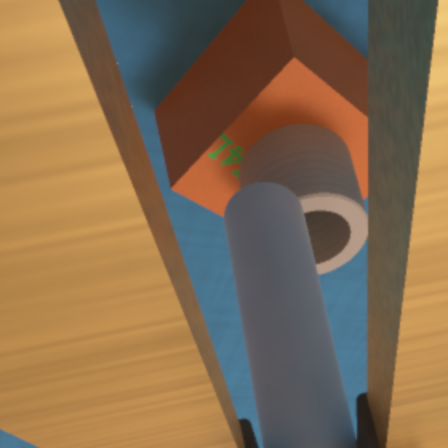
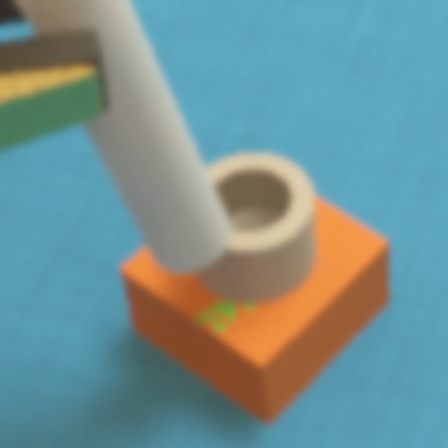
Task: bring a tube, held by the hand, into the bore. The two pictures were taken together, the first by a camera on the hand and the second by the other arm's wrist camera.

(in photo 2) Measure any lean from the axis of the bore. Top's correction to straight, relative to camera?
2.2° away from the camera.
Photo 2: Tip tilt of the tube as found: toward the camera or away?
As found, the tip is tilted 2.2° away from the camera.
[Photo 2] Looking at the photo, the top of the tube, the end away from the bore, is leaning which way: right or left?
left
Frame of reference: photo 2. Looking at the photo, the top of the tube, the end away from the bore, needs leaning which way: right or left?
right
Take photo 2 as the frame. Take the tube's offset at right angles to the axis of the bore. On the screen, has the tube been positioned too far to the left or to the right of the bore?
It has been positioned too far to the left.
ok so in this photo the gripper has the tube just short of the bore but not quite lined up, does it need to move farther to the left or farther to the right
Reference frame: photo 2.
farther to the right
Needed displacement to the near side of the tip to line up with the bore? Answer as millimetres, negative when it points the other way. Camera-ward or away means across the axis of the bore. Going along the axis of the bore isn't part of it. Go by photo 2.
-9.1
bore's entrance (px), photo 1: (312, 239)
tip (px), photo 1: (264, 218)
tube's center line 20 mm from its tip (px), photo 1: (280, 299)
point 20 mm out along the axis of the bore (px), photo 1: (335, 326)
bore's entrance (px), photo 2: (249, 199)
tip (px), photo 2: (189, 238)
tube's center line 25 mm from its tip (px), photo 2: (148, 153)
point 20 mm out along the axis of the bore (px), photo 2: (241, 125)
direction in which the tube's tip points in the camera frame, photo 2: [0.14, 0.67, 0.72]
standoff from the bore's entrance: 2.6 mm
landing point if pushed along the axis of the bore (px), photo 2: (191, 247)
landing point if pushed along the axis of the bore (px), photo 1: (261, 206)
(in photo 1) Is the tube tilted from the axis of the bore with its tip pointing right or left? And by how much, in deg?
1.3° right
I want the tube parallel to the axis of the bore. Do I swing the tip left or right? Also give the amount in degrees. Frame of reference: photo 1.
1.3° left
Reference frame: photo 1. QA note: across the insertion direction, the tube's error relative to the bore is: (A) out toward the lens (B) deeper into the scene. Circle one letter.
A
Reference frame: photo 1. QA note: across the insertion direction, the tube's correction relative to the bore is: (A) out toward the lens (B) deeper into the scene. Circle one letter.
B
